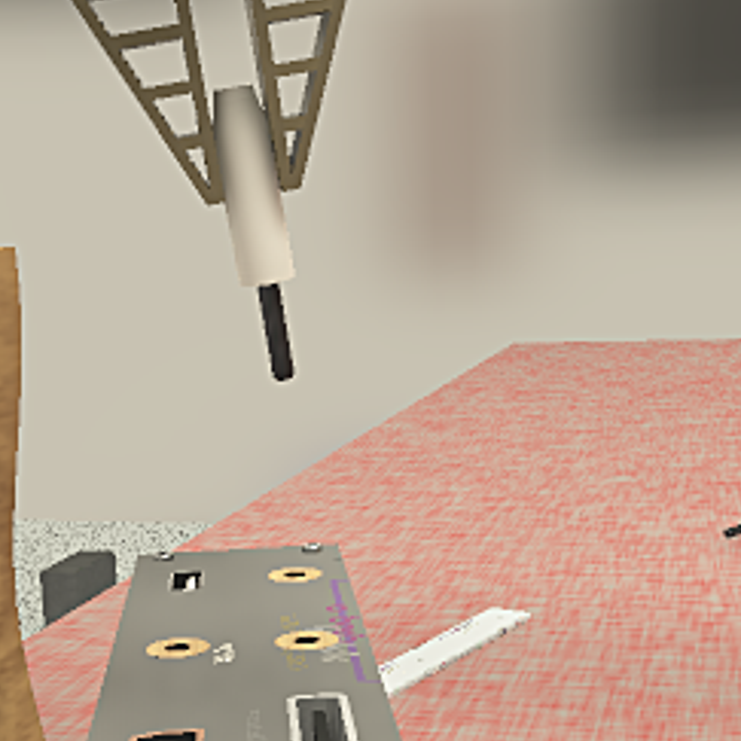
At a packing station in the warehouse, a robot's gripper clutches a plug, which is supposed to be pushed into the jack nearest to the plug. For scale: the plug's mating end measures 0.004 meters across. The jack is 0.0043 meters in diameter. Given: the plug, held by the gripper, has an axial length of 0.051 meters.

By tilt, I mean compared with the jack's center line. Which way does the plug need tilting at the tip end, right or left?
Left
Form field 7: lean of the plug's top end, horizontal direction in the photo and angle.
Left, 7.2°
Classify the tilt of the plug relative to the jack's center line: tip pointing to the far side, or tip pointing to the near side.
Far side
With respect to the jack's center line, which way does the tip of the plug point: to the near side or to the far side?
Far side
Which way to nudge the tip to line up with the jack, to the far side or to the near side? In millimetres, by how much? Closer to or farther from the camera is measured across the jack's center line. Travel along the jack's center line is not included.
Hard to tell from this view: probably between 5 mm to the near side and 5 mm to the far side. A closer look or another angle would help.
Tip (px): (284, 378)
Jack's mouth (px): (295, 574)
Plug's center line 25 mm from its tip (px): (260, 241)
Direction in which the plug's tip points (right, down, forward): [0.17, 0.92, 0.34]
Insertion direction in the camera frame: [0.05, 0.97, 0.25]
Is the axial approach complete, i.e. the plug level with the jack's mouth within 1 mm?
No
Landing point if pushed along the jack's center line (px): (294, 571)
